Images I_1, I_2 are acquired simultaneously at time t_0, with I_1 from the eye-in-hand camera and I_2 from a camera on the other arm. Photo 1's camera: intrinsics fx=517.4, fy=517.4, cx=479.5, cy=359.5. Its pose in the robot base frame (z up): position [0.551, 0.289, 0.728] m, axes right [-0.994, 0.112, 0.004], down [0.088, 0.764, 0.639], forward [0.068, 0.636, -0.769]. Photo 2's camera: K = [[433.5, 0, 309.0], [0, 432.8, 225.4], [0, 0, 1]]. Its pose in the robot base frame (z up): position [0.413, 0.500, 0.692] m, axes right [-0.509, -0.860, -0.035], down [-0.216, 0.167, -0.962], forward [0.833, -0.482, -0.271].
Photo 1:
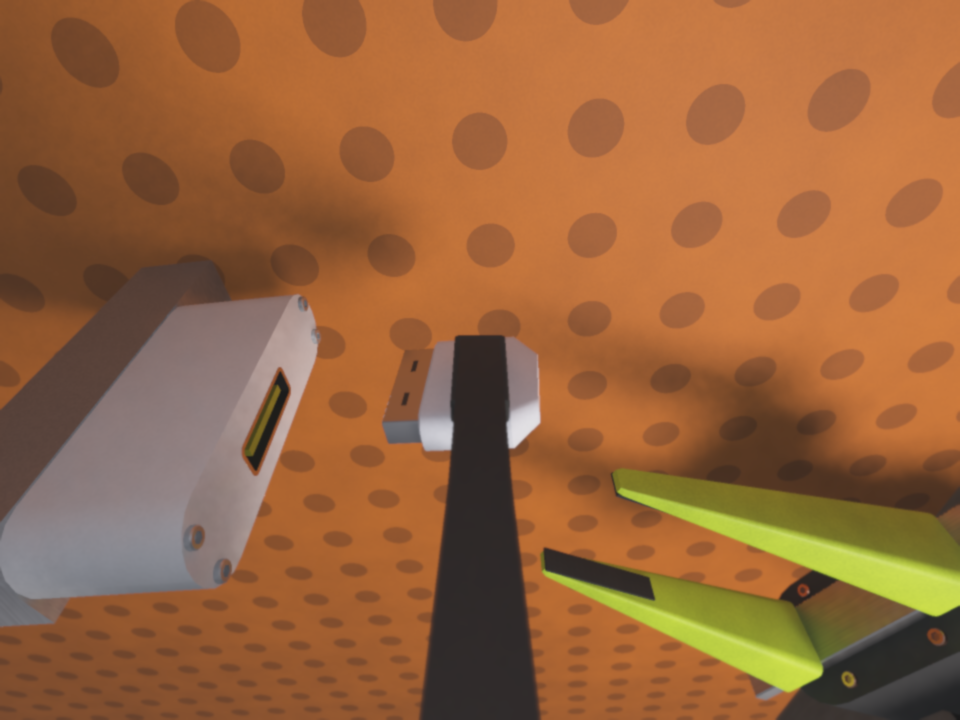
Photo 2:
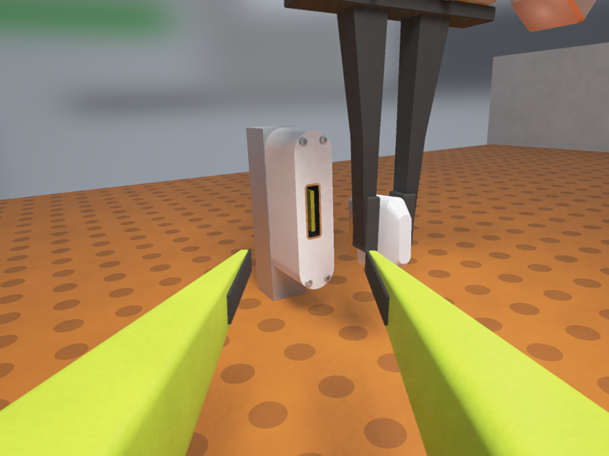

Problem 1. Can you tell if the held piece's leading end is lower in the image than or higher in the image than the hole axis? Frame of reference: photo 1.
Higher
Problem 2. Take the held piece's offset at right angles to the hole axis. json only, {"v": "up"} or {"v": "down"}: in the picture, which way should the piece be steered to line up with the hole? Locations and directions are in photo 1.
{"v": "down"}
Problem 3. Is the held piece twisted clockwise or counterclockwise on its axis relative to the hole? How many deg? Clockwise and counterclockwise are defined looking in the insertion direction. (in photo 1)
Clockwise, 3°
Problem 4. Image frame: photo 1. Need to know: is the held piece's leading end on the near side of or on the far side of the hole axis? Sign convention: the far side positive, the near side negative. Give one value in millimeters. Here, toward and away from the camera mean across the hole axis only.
-0.9
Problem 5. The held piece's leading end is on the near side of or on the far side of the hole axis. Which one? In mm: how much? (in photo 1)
Near side, 0.9 mm
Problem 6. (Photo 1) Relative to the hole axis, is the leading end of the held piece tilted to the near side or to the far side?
Far side
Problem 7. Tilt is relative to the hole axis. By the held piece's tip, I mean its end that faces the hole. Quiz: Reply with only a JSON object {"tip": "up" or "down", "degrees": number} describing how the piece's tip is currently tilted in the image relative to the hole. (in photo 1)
{"tip": "up", "degrees": 2}
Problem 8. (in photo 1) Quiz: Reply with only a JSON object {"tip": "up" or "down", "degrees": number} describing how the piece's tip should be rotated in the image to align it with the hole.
{"tip": "down", "degrees": 2}
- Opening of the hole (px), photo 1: [268, 417]
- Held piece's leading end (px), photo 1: [397, 393]
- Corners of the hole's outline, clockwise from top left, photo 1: [280, 369], [289, 389], [256, 473], [242, 452]
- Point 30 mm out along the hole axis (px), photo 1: [381, 408]
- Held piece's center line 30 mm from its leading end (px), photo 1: [514, 387]
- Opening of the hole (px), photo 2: [313, 211]
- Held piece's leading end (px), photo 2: [354, 227]
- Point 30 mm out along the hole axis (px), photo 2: [344, 222]
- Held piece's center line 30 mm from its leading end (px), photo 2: [395, 237]
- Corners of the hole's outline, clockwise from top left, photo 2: [306, 186], [318, 184], [320, 235], [308, 238]
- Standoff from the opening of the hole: 34.4 mm
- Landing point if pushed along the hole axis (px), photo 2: [318, 213]
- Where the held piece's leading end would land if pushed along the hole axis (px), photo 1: [266, 404]
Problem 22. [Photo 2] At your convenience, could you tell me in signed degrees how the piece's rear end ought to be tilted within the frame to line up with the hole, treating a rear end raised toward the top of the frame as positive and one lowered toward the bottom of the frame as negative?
-4°
